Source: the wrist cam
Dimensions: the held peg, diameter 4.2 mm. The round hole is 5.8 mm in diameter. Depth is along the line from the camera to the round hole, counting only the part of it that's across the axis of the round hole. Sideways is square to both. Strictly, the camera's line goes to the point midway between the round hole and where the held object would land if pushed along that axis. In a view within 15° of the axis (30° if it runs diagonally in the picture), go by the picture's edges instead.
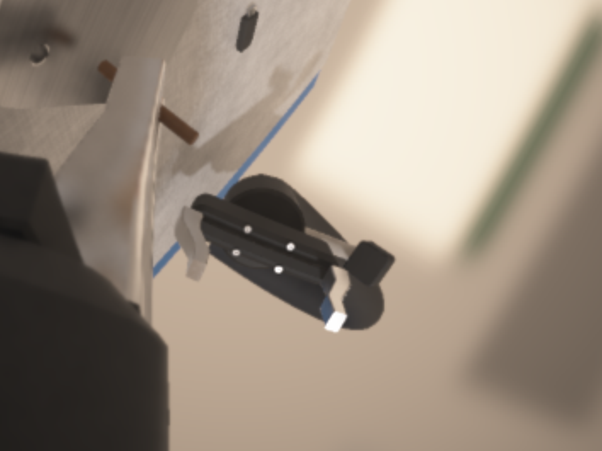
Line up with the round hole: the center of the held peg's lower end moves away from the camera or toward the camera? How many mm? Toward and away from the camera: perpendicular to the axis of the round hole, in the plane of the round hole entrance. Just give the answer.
toward, 16.9 mm
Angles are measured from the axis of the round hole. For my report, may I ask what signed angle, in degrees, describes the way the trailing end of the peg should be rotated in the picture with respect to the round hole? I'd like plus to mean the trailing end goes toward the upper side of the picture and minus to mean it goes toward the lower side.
+3°
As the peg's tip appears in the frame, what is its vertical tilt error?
Tip tilted up
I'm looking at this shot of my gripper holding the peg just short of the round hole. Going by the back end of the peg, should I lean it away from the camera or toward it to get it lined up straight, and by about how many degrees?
Toward the camera, 5°
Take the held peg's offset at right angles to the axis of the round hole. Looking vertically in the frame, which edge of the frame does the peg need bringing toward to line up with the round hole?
The bottom edge
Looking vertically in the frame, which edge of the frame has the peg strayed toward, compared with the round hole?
The top edge
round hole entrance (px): (39, 54)
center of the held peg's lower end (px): (102, 65)
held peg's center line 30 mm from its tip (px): (179, 127)
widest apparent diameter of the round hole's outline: 22 px
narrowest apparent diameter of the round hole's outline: 14 px
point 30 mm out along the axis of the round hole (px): (116, 116)
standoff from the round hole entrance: 7.1 mm
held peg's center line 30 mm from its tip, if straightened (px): (180, 120)
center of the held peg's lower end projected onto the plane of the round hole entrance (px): (86, 53)
